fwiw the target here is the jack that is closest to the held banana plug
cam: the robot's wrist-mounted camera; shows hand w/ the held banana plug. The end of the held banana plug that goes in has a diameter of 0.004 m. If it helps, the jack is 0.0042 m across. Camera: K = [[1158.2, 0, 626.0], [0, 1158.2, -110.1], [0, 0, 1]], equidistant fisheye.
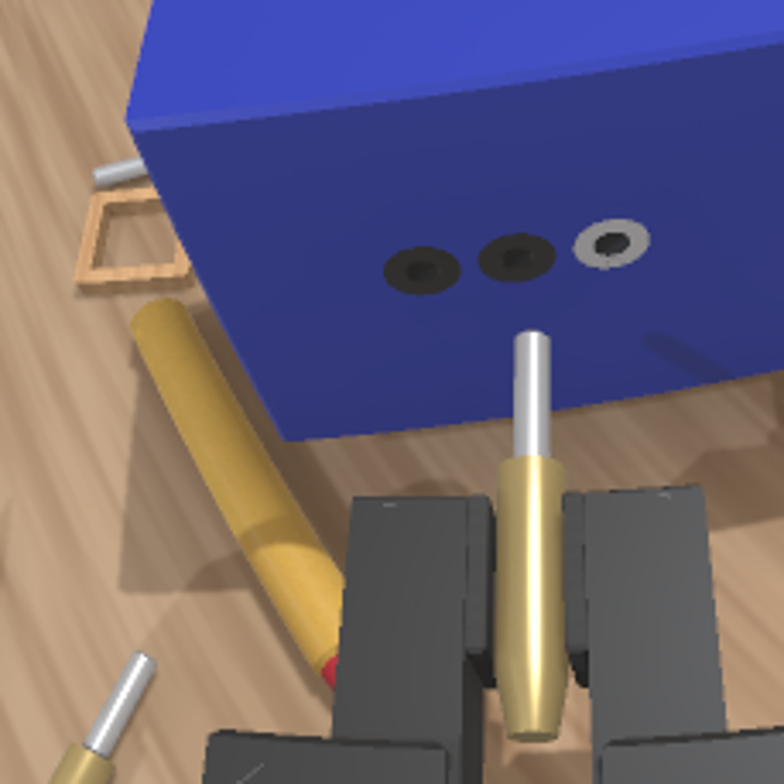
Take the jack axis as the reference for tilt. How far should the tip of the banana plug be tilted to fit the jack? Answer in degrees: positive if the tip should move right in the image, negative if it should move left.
-7°

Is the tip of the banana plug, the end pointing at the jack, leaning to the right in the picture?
Yes
